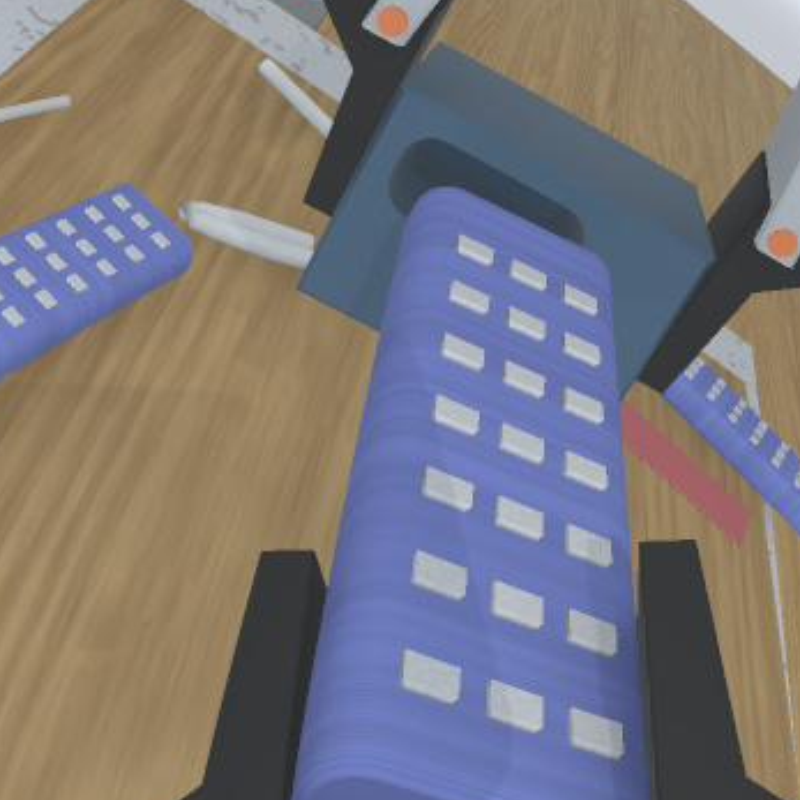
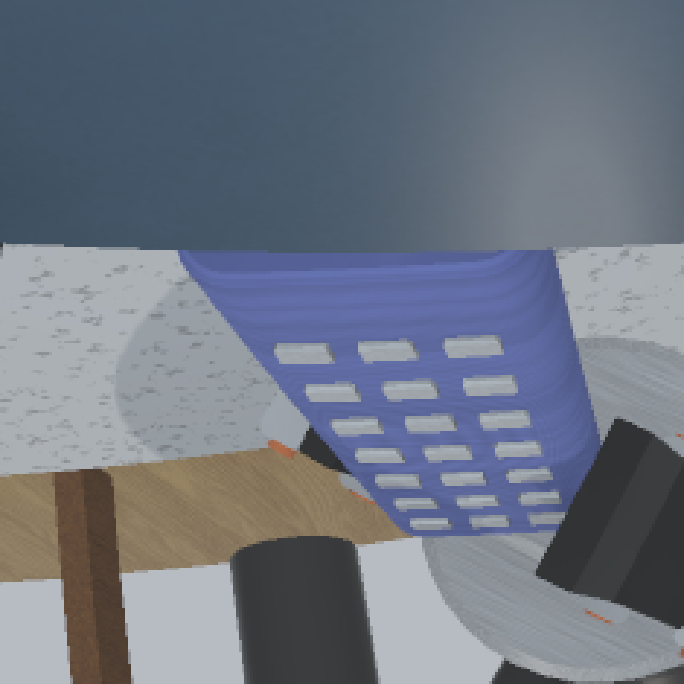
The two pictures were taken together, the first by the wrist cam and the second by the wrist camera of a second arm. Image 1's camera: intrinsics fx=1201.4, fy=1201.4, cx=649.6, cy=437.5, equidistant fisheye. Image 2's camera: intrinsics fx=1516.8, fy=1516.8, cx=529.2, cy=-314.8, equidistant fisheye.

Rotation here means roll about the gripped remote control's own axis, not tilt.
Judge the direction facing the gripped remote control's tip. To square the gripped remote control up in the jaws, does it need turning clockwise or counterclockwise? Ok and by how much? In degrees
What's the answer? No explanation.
Clockwise, 31°

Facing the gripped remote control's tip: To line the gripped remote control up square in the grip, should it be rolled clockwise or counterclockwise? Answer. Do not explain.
Clockwise
